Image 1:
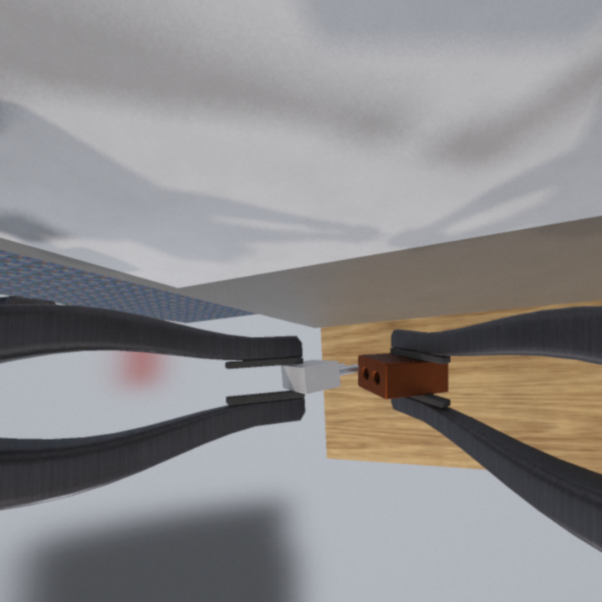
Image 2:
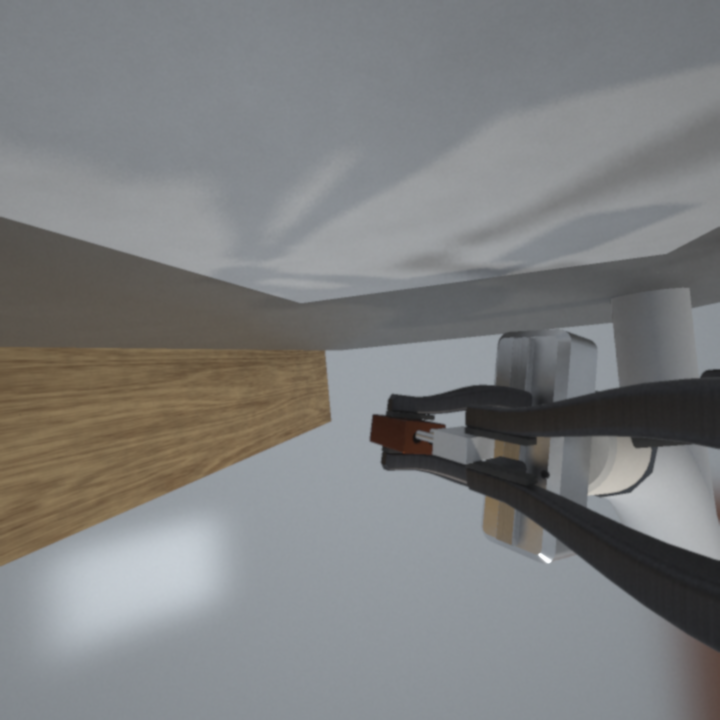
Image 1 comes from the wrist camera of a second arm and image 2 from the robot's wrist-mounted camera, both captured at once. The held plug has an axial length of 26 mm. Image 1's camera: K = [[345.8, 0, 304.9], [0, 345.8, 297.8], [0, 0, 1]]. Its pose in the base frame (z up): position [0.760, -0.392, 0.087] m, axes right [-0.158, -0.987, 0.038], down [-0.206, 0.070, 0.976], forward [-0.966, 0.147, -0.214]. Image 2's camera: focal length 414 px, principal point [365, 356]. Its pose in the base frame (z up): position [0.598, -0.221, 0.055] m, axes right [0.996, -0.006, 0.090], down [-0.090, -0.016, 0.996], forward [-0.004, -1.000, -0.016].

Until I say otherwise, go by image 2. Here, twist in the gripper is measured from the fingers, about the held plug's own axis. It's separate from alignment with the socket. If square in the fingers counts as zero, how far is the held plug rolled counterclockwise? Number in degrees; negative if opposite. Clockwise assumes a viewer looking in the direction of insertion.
-1

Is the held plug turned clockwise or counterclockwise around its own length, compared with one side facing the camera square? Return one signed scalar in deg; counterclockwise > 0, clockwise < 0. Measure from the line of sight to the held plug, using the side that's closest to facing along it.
15

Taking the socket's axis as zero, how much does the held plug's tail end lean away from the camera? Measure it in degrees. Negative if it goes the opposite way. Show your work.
Leading end at [425, 433]
20 mm back along its center line: [466, 444]
If it were straight, that would be at [459, 441]
The difference has a component of 8.5 px farther from the camera
At about 2.11 px/mm, that's 8.5 / 2.11 = 4.0 mm
Its tail end leans asin(4.0 / 20) = 12° that way, so its leading end points closer to the camera
Answer: 12

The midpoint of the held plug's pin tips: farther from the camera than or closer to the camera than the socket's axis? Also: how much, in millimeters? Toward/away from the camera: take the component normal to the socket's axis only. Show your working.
Image 2: leading end at [425, 433], socket at [425, 438]
Image 1: leading end at [349, 367], socket at [370, 375]
Let g be the gap along the axis, d the offset away from image 2's camera, and s the offset downward in image 2
s ≈ -1.9 mm
In image 2 it looks -0.4 mm out along the axis: 0.61 g + 0.79 d + 0.01 s = -0.4
In image 1 it looks 7.7 mm out along the axis: 0.87 g - 0.46 d + 0.19 s = 7.7
Solving: g = 6.4 mm, d = -5.4 mm
Answer: closer, 5.4 mm

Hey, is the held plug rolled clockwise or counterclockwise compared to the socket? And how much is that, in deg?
counterclockwise, 7 degrees
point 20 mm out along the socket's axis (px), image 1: [323, 380]
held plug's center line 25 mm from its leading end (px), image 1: [295, 378]
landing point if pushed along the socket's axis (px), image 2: [416, 431]
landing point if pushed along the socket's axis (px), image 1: [363, 366]
